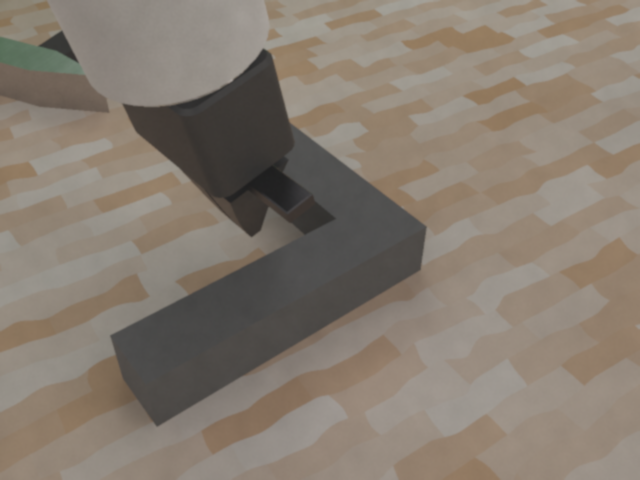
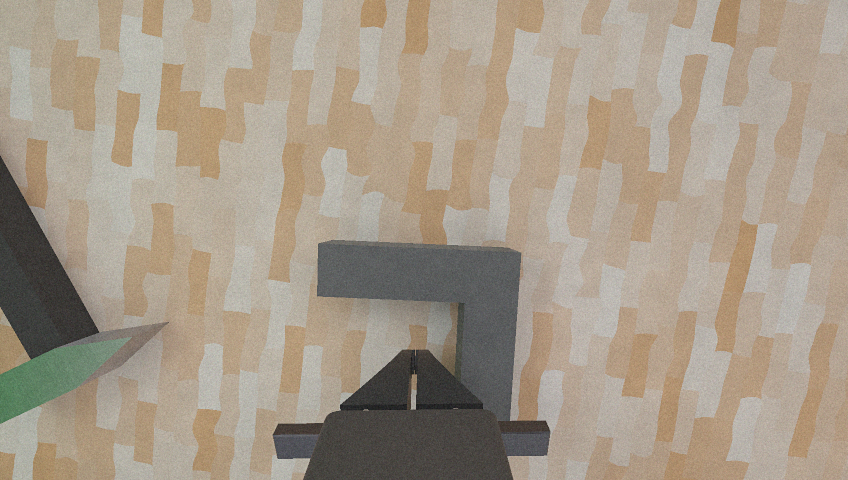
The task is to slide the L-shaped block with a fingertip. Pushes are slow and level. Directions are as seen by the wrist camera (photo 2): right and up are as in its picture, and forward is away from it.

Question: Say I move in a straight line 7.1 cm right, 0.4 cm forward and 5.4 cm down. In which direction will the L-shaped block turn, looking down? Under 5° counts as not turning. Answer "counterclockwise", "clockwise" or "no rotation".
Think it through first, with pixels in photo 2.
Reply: The push goes from (415, 352) to (538, 443).
In photo 2, it goes mostly right.
The center of mass is at (450, 330). Projected to the push's height, it's at (451, 336).
The push's line passes below the center of mass.
Pushing right, below the center of mass, turns it counterclockwise.
Answer: counterclockwise
